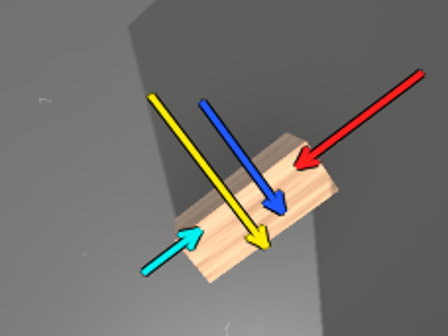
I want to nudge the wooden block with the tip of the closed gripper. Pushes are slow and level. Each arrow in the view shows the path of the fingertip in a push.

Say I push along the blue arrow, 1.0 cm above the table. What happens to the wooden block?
It slides, and turns clockwise by about 40° (seen from above).
